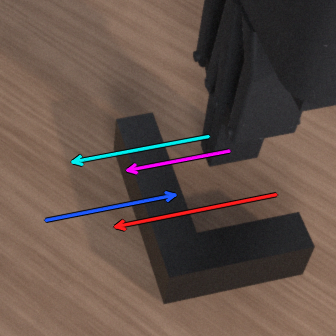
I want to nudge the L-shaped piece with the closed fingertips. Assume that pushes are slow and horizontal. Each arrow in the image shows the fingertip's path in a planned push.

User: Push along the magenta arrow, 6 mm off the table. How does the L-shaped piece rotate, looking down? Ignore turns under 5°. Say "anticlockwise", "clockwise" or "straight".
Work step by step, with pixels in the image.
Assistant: The push goes from (229, 151) to (127, 170).
In the image, it goes mostly left.
The center of mass is at (190, 221). Projected to the push's height, it's at (188, 227).
The push's line passes above the center of mass.
Pushing left, above the center of mass, turns it counterclockwise.
Answer: anticlockwise
